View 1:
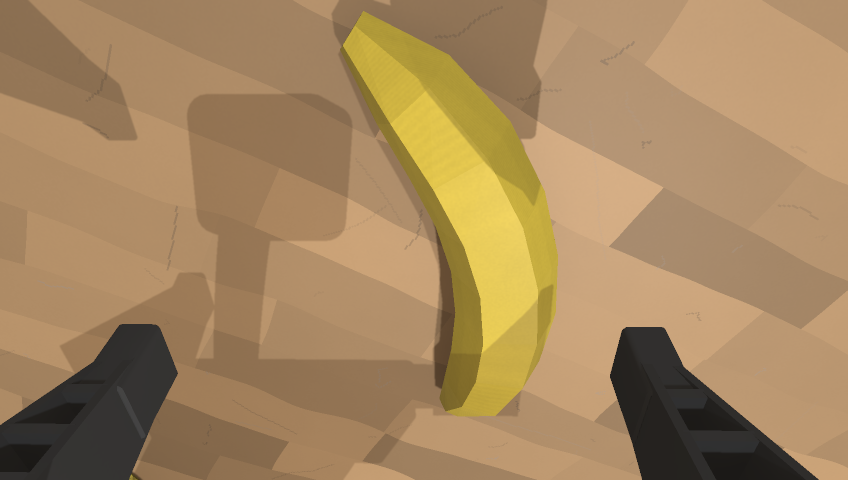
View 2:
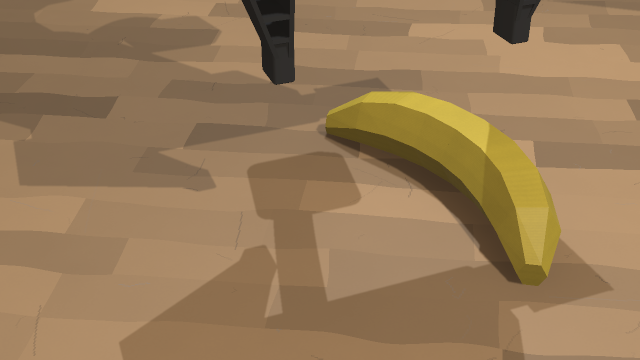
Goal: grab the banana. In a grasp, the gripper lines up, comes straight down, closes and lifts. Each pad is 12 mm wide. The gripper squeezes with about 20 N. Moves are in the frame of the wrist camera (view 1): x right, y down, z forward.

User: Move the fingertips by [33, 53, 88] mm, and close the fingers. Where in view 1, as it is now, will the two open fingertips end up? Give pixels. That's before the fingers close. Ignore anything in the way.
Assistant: [369, 445] and [619, 447]

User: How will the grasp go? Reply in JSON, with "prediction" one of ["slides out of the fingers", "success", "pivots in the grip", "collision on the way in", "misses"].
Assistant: {"prediction": "misses"}
